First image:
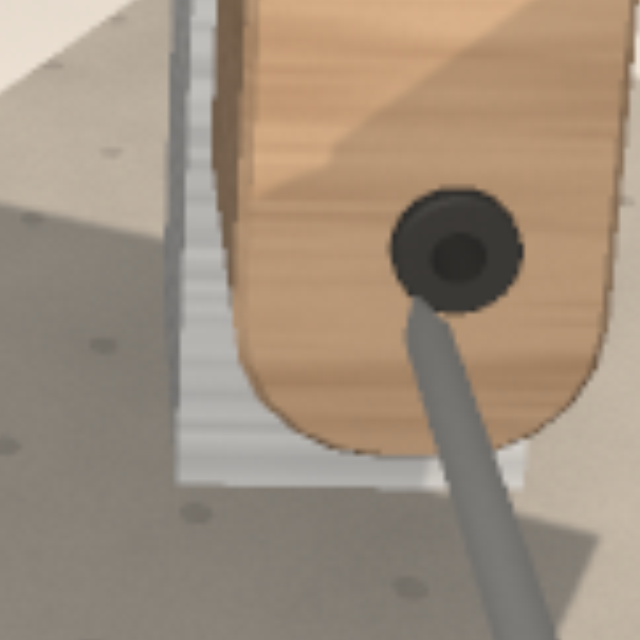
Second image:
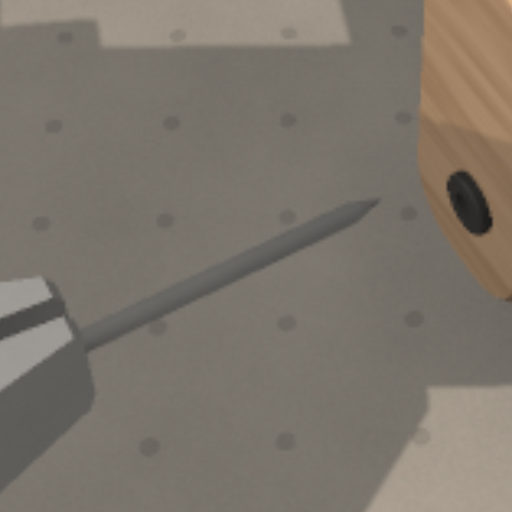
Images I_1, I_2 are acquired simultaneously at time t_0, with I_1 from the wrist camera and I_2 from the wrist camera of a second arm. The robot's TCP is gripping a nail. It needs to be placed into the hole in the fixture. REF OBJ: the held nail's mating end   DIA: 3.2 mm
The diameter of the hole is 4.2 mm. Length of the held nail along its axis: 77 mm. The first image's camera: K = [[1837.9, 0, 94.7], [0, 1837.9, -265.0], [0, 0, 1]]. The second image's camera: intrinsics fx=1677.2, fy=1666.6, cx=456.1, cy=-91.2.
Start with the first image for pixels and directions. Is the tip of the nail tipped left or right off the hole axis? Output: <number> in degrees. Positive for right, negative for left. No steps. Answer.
0
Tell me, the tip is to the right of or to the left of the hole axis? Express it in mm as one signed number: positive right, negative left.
-3.9
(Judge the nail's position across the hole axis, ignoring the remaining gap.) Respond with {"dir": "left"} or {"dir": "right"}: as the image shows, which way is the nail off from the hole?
{"dir": "left"}
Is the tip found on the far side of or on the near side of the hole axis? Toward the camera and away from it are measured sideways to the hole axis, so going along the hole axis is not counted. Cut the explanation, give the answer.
Near side
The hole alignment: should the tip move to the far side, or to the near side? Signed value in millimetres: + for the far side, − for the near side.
4.7
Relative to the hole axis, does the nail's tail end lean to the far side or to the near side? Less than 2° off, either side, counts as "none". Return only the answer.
none
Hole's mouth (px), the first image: (459, 258)
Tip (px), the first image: (415, 298)
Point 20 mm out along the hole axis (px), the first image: (518, 414)
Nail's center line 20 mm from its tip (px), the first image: (473, 478)
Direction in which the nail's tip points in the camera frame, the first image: [0.00, -0.23, 0.97]
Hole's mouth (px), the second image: (463, 206)
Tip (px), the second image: (379, 199)
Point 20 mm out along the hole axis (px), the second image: (343, 265)
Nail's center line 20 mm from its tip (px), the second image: (255, 259)
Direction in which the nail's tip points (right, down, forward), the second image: [0.85, -0.35, 0.40]
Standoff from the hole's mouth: 11.1 mm
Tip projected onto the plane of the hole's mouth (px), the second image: (444, 168)
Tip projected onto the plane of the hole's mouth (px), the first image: (390, 220)
